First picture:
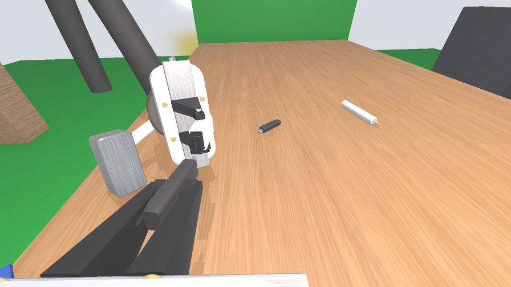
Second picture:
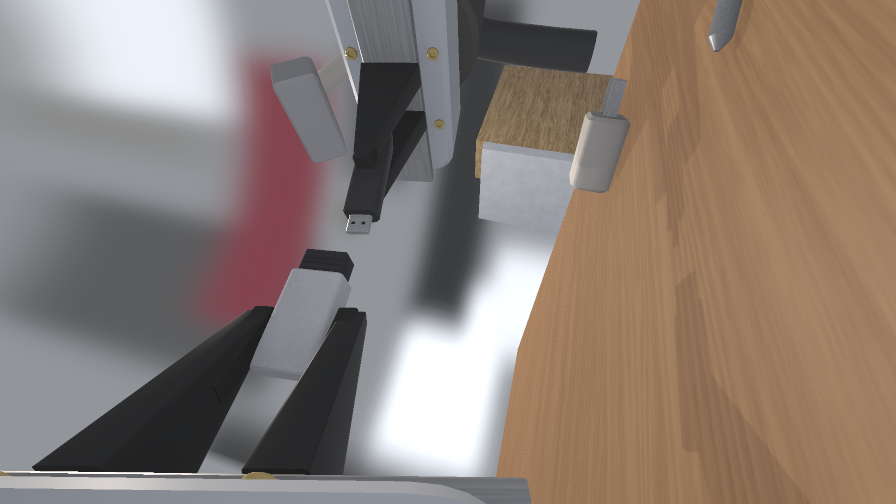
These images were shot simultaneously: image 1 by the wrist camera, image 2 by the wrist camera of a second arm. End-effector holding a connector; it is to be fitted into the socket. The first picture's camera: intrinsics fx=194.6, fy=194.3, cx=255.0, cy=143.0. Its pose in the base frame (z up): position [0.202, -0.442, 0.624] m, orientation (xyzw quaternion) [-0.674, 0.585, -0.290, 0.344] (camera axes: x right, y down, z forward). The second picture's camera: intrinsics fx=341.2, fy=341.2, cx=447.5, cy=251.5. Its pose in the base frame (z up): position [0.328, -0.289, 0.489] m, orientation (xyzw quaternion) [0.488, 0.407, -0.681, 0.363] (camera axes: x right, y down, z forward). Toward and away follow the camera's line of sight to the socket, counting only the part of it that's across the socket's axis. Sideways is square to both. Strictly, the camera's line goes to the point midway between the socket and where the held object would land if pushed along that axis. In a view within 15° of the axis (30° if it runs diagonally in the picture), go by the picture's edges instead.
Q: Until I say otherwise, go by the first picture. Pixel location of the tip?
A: (195, 161)
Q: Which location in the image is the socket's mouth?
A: (194, 145)
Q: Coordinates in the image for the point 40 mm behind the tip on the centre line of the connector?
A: (162, 207)
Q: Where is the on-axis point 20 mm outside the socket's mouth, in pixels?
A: (185, 162)
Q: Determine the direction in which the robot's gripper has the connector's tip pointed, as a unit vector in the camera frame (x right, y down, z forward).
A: [0.07, -0.42, 0.90]
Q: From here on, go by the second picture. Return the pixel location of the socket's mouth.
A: (331, 256)
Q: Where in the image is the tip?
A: (357, 232)
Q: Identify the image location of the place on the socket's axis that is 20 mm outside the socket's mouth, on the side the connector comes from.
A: (349, 209)
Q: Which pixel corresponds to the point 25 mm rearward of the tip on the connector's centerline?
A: (370, 176)
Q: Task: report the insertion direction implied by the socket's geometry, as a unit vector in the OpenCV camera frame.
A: [-0.14, 0.83, -0.53]
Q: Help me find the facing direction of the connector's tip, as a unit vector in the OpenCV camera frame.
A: [-0.07, 0.88, -0.46]
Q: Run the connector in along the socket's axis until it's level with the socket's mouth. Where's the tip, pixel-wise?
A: (347, 261)
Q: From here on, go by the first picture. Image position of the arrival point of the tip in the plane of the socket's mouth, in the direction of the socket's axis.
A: (199, 151)
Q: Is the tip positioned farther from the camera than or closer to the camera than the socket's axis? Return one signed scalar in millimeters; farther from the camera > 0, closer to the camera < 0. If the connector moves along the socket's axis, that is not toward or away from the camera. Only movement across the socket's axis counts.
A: 3
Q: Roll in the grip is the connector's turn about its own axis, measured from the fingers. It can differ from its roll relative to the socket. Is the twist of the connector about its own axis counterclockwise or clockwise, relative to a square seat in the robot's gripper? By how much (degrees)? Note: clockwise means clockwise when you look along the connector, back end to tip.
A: 0 degrees
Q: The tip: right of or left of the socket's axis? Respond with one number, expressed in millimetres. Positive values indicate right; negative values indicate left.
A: 4
